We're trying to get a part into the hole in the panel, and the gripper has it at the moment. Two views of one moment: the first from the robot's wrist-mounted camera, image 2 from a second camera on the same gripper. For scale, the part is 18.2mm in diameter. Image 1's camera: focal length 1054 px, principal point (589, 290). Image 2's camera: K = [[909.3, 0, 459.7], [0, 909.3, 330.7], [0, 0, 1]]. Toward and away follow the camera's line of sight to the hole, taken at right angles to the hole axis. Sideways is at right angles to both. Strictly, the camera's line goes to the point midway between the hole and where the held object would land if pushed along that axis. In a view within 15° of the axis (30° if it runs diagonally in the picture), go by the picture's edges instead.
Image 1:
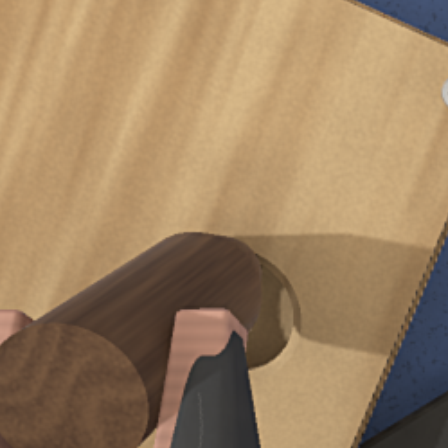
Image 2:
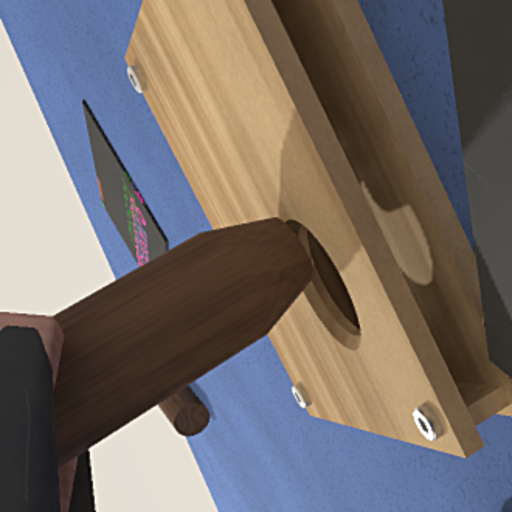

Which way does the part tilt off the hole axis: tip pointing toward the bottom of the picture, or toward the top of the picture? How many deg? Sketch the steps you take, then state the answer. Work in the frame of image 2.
Tip at (292, 249)
30 mm back along its center line: (119, 353)
If it were straight, that would be at (109, 338)
The difference has a component of 18.0 px toward the bottom of the picture
At about 7.09 px/mm, that's 18.0 / 7.09 = 2.5 mm
Its back end leans asin(2.5 / 30) = 5° that way, so its tip points toward the top of the picture
=> up, 5°
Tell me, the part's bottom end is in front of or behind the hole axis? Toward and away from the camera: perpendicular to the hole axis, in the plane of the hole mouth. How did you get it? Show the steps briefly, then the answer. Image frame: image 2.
Image 2: tip at (292, 249), hole at (321, 286)
Image 1: tip at (225, 270), hole at (230, 316)
Let g be the gap along the axis, d the offset away from image 2's camera, and s the offset downward in image 2
s ≈ -7.1 mm
In image 2 it looks 1.3 mm out along the axis: 0.96 g + 0.28 d + 0.01 s = 1.3
In image 1 it looks -6.4 mm across the axis (down is positive): -0.81 d + 0.59 s = -6.4
Solving: g = 0.6 mm, d = 2.7 mm
=> behind
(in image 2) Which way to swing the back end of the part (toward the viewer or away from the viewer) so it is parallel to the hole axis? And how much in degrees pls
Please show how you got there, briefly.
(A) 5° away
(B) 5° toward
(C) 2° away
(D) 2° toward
If it were straight, the part would be seen about 74° from end-on
It's seen about 72° from end-on
Its back end leans 74 - 72 = 2° toward the viewer, so its tip points away from the viewer
=> C
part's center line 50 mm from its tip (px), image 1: (69, 398)
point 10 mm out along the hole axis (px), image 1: (207, 332)
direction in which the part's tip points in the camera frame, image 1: [0.02, -0.30, 0.95]
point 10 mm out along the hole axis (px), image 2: (264, 315)
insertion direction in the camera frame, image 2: [0.80, -0.46, 0.38]
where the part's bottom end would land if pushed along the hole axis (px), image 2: (295, 247)
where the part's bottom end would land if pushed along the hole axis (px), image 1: (227, 269)
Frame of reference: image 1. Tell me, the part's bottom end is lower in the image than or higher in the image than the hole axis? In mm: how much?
higher, 6.5 mm
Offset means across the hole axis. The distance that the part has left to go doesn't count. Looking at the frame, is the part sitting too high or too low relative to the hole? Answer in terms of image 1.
Too high
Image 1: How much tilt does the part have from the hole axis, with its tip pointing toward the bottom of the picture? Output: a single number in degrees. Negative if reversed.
-5
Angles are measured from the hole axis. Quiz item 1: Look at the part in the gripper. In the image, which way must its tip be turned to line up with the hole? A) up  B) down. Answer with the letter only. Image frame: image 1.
B
